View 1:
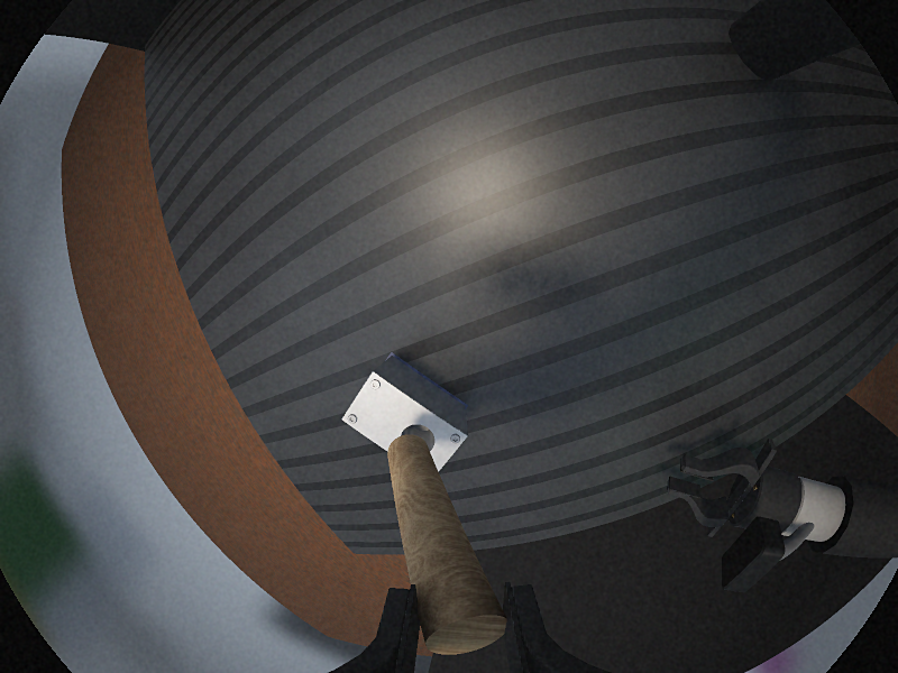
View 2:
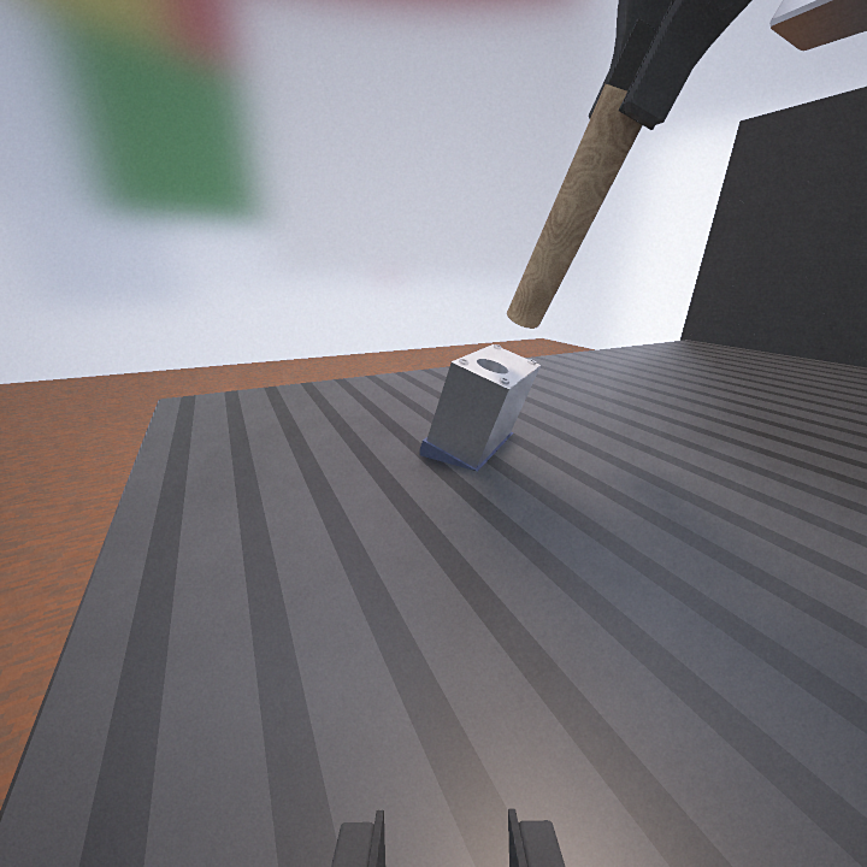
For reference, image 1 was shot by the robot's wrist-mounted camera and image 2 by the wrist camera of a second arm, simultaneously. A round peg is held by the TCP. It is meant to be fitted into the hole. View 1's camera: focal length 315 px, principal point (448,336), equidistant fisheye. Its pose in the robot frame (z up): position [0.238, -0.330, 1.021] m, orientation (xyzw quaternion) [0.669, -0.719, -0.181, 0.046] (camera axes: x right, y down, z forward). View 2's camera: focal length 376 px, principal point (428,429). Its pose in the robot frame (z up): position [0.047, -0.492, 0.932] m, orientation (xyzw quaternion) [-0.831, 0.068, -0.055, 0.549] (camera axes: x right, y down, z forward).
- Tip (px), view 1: (408,452)
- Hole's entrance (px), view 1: (417,440)
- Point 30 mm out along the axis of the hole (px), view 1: (411,464)
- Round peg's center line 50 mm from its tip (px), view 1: (426,516)
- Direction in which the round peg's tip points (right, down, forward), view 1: [-0.24, -0.13, 0.96]
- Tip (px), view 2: (523,318)
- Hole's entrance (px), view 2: (492,366)
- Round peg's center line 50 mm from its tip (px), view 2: (565,228)
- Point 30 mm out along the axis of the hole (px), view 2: (510,318)
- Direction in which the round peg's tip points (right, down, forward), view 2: [-0.24, 0.66, 0.71]
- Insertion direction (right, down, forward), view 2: [-0.26, 0.82, 0.50]
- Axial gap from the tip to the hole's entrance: 31.8 mm
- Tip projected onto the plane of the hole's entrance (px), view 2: (503,368)
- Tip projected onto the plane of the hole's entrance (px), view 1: (415,428)
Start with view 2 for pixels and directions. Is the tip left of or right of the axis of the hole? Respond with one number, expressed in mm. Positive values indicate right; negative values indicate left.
+6.7
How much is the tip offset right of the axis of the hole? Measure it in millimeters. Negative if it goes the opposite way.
+6.7
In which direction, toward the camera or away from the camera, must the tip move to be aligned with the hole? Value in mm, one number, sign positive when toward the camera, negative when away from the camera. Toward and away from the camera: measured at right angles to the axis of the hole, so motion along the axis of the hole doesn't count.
+3.5
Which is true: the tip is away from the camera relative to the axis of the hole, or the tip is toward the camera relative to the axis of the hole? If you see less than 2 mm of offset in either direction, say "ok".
Away
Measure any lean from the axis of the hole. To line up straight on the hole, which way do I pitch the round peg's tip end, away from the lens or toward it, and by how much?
Toward the lens, 15°
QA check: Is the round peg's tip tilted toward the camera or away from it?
The tip is tilted 15° away from the camera.
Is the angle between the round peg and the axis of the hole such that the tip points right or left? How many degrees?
Left, 3°
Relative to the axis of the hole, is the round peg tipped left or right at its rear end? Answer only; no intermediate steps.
Right
